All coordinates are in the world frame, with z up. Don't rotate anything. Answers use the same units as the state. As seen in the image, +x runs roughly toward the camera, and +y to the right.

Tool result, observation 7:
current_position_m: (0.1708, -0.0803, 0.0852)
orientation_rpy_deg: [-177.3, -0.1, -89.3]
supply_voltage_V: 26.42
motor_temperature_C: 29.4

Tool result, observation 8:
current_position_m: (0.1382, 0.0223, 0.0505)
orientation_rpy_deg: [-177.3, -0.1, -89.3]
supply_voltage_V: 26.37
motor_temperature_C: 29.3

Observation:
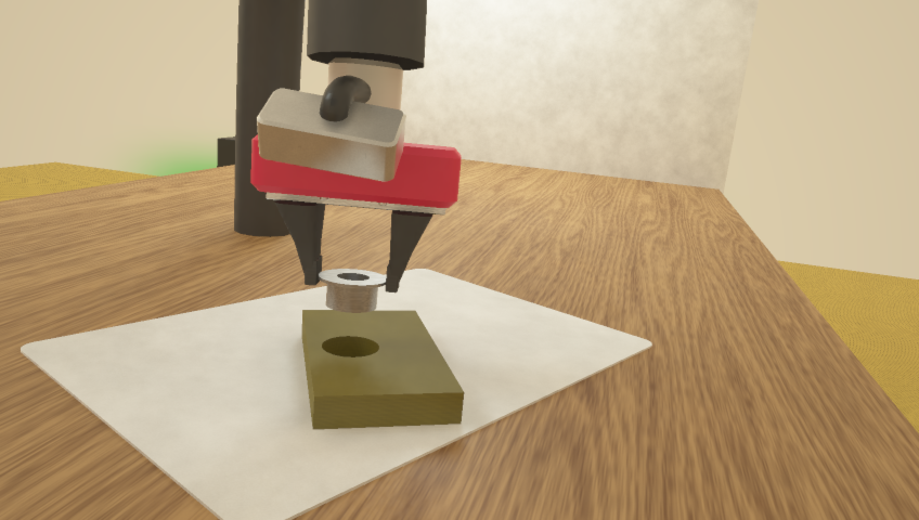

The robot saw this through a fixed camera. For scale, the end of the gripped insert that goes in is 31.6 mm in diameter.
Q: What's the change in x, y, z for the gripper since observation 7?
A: (-0.0326, 0.1026, -0.0347)
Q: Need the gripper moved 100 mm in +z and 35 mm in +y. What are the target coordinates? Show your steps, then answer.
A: Now at (0.1382, 0.0223, 0.0505)
Move by (0.0000, 0.0350, 0.1000)
x: 0.1382 + 0.0000 = 0.1382
y: 0.0223 + 0.0350 = 0.0573
z: 0.0505 + 0.1000 = 0.1505
Answer: (0.1382, 0.0573, 0.1505)
